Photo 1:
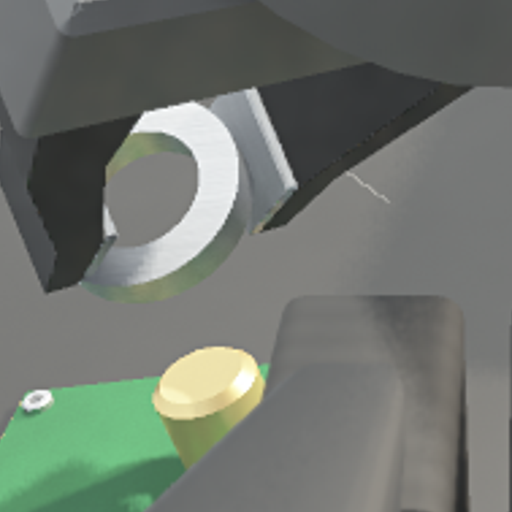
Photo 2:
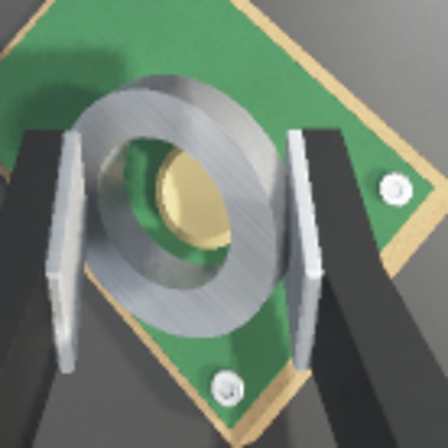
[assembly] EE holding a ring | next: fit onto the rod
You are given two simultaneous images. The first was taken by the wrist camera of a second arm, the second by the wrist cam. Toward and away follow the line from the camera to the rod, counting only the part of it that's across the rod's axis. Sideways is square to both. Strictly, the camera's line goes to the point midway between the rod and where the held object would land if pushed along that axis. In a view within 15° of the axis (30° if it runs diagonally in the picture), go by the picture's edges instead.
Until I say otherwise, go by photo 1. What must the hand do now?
Swing the ring's back end 11 degrees right and 26 degrees away from the camera, pivoting on its leading end. Shift the ring 4.6 mm left and 3.2 mm toward the camera. Then slide it straight on.
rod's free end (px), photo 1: (201, 374)
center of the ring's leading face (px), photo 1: (154, 208)
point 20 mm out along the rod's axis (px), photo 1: (162, 290)
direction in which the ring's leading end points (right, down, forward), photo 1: [0.19, 0.37, 0.91]
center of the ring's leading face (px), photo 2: (185, 191)
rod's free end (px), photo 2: (204, 191)
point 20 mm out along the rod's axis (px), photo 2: (176, 198)
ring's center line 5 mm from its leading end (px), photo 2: (168, 206)
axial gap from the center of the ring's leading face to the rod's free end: 34.0 mm
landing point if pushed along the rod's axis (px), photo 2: (231, 180)
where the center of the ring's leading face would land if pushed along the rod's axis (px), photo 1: (219, 356)
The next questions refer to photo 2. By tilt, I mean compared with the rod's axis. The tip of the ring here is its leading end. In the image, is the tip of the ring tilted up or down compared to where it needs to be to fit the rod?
up
